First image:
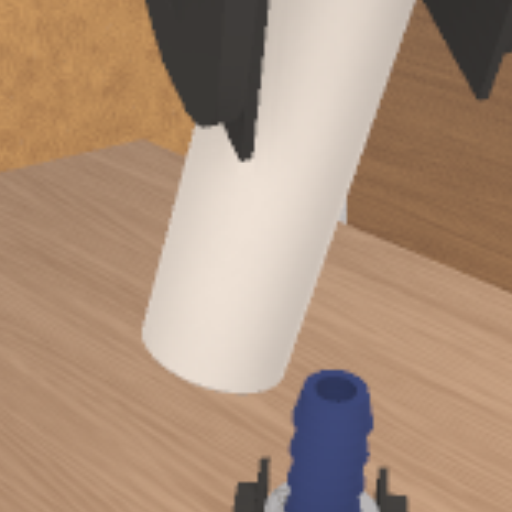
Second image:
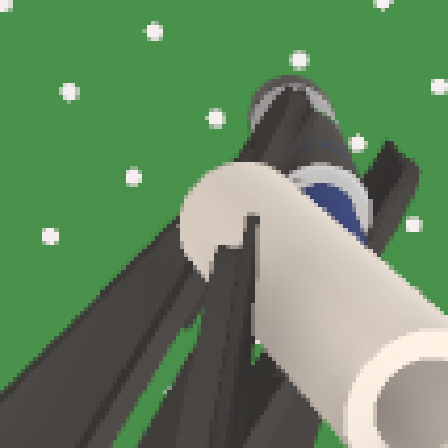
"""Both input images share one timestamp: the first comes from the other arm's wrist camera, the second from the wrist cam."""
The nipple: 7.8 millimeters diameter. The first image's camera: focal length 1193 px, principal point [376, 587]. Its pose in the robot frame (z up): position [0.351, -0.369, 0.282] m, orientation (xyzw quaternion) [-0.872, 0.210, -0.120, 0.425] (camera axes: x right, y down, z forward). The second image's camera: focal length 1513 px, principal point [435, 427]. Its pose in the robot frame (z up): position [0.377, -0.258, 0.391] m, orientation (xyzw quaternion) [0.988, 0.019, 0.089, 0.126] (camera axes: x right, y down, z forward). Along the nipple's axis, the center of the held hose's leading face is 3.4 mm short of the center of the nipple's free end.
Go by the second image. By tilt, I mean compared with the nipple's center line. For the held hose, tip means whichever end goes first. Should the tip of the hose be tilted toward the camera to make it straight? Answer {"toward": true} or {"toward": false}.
{"toward": false}

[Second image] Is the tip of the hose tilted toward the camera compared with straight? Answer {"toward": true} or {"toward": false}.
{"toward": true}

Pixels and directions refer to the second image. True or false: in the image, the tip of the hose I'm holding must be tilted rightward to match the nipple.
True

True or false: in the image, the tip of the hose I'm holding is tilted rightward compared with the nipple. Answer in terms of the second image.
False

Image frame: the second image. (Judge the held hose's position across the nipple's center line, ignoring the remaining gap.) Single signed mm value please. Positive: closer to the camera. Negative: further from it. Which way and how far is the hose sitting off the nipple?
7.0

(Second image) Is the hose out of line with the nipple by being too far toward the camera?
Yes

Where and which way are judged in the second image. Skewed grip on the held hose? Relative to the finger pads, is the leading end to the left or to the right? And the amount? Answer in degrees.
22 deg left

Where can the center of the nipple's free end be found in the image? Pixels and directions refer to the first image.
[336, 389]

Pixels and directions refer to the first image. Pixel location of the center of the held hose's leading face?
[213, 352]

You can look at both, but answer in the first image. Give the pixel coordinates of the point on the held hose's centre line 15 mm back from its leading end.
[260, 198]

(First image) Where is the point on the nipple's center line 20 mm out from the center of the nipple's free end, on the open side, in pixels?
[357, 189]

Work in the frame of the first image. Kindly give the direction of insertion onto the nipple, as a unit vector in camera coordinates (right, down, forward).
[-0.11, 0.68, 0.72]

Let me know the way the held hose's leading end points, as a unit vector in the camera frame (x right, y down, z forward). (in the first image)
[-0.34, 0.72, 0.60]

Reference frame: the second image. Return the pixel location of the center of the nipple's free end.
[334, 256]

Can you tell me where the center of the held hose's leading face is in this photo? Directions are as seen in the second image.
[240, 221]

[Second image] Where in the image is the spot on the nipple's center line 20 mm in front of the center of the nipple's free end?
[354, 321]

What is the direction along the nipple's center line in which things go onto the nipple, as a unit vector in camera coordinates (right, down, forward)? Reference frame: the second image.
[-0.16, -0.42, 0.89]

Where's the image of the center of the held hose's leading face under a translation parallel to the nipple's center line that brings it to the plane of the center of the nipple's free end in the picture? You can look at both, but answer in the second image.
[238, 212]

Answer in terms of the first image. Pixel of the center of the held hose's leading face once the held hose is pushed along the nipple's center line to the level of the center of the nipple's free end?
[213, 383]

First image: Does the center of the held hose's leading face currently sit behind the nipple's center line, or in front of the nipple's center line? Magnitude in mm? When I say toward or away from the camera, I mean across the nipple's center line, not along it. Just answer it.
0.6 mm in front

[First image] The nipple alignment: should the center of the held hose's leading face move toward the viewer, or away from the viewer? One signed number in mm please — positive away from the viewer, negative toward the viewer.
0.6
